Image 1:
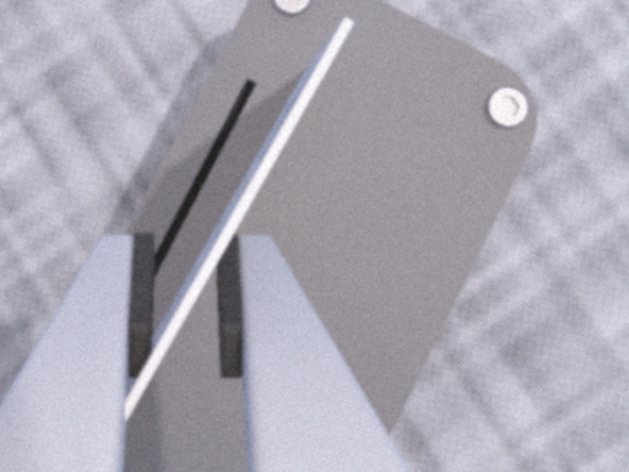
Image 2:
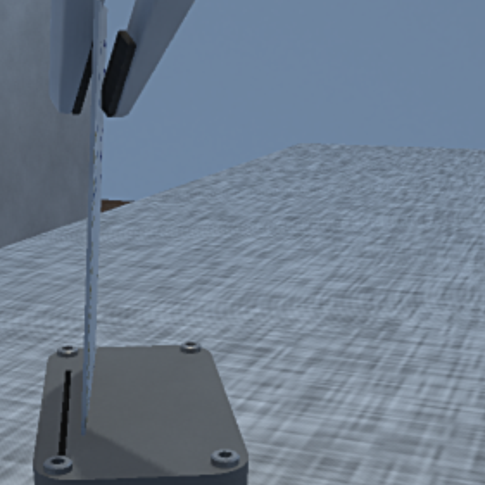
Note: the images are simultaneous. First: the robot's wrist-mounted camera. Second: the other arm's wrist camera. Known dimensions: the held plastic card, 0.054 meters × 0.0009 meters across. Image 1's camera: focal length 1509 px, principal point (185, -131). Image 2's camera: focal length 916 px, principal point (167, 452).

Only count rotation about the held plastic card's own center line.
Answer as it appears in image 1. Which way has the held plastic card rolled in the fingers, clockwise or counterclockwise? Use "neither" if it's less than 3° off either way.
clockwise

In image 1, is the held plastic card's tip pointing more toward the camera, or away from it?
away

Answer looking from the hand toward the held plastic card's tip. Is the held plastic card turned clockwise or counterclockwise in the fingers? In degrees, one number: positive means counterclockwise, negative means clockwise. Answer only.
-31

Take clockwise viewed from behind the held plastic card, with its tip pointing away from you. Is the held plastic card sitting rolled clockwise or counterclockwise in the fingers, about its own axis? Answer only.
clockwise

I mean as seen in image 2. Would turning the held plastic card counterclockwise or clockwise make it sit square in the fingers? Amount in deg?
31° counterclockwise
